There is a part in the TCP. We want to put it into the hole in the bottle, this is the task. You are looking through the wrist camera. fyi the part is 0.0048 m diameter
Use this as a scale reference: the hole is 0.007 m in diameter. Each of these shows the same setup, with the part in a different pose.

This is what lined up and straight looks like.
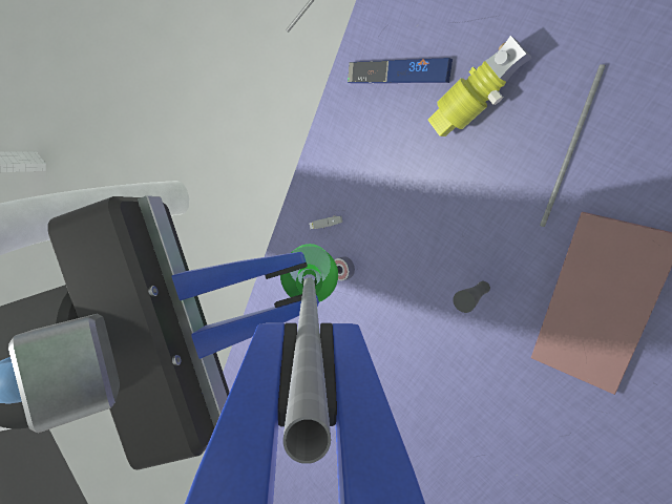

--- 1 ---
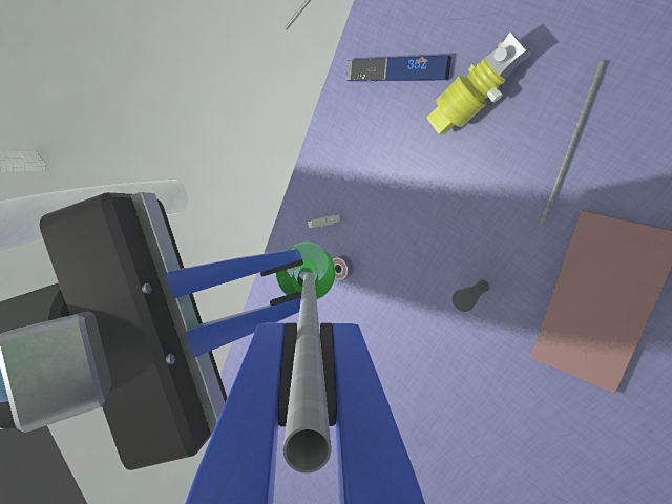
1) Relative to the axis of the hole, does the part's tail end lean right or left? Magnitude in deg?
0 deg
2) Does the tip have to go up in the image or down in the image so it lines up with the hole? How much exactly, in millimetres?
0.8 mm down
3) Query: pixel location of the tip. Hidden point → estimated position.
(309, 277)
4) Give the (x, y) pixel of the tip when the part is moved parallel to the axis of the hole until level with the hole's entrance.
(309, 277)

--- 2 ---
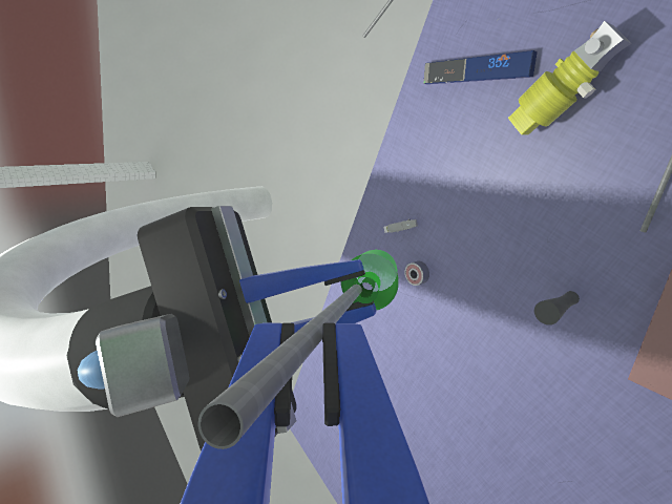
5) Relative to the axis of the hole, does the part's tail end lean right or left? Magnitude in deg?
0 deg
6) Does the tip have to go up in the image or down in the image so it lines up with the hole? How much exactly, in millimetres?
0.9 mm down
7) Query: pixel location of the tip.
(356, 289)
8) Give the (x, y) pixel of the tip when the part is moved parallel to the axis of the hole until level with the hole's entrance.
(357, 288)

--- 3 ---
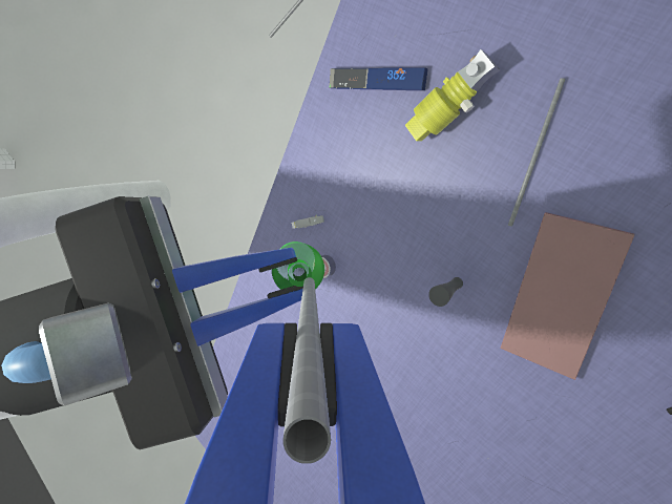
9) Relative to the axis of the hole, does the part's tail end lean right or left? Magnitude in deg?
3 deg left
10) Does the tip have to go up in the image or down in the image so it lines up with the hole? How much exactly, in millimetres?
1.6 mm up
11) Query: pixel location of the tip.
(309, 282)
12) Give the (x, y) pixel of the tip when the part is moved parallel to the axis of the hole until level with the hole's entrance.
(306, 277)

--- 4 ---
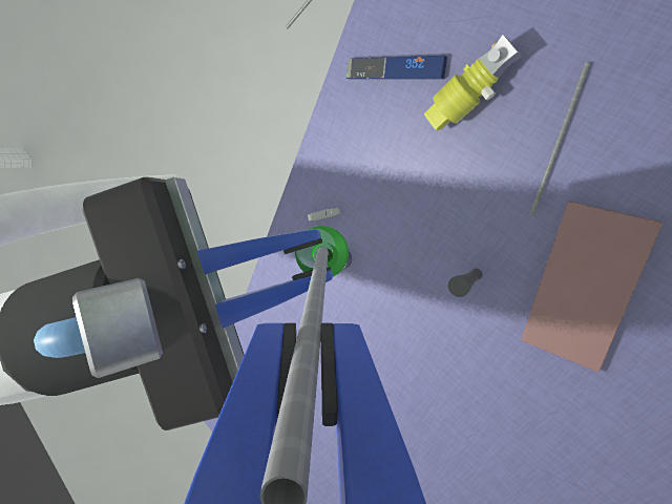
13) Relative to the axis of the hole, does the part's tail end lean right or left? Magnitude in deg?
5 deg left
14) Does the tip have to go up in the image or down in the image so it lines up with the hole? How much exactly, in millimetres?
2.2 mm down
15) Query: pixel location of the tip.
(322, 252)
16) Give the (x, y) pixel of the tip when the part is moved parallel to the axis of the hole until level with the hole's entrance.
(320, 250)

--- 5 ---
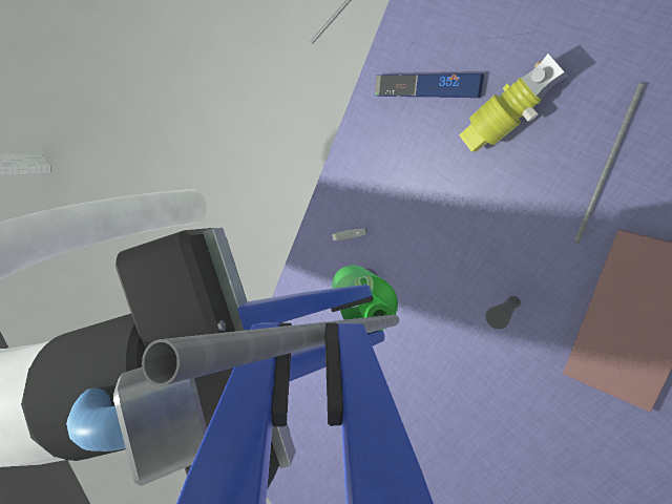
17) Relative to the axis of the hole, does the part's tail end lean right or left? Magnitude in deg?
21 deg left
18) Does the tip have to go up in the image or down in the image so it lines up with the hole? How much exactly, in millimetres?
0.2 mm down
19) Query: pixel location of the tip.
(393, 320)
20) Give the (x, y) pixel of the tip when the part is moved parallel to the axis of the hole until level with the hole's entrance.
(390, 316)

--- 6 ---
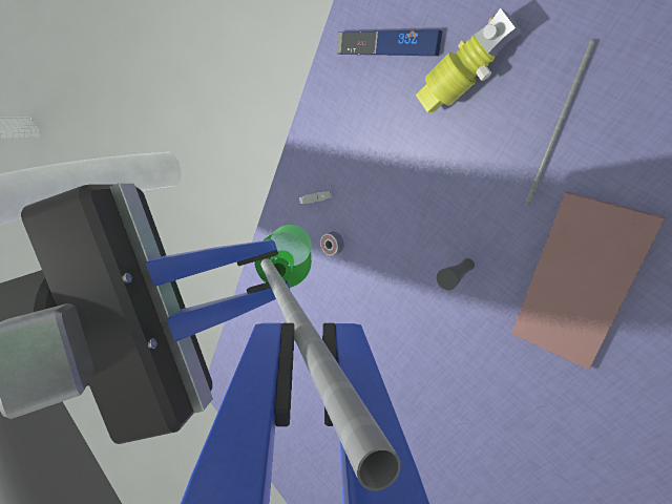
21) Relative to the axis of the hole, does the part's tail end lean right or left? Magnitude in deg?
11 deg right
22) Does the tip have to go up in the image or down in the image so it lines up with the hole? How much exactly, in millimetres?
4.5 mm down
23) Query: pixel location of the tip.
(266, 264)
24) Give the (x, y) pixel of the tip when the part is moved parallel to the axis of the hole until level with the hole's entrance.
(269, 260)

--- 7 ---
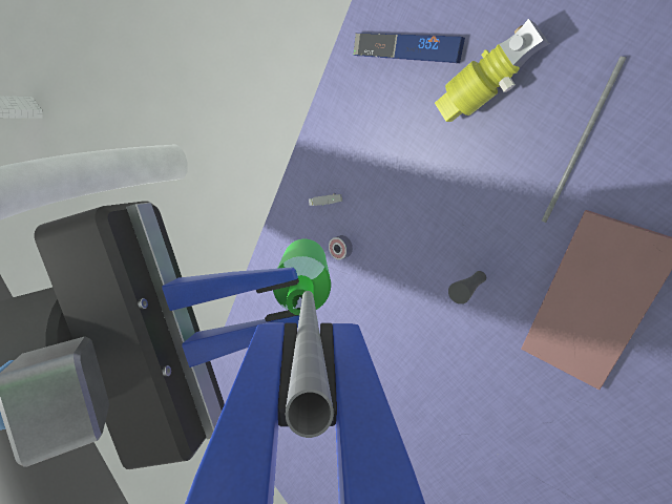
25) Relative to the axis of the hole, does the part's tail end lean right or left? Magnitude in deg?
1 deg right
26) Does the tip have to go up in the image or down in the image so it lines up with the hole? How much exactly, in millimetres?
3.0 mm down
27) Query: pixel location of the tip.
(308, 296)
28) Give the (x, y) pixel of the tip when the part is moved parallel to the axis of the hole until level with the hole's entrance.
(308, 295)
